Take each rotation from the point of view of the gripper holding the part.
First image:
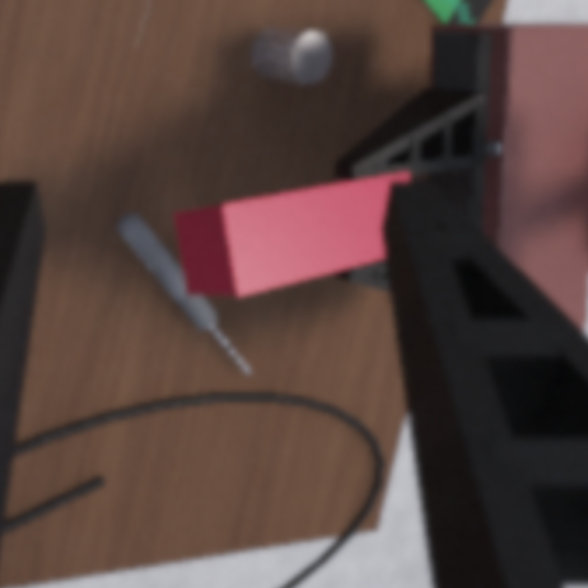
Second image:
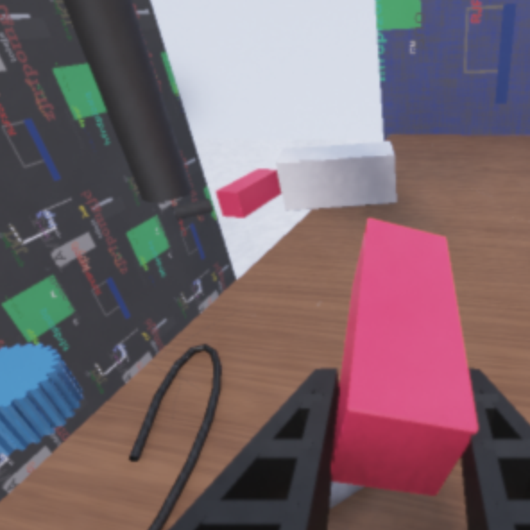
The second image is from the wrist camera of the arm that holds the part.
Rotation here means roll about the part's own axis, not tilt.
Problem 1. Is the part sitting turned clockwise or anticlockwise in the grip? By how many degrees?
Clockwise, 15°

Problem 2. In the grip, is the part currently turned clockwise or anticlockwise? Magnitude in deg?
Clockwise, 15°
